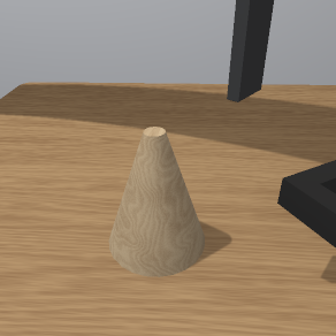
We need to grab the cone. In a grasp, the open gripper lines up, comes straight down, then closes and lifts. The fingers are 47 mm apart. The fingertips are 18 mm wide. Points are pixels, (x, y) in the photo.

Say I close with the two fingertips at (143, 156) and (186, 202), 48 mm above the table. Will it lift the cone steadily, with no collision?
Yes
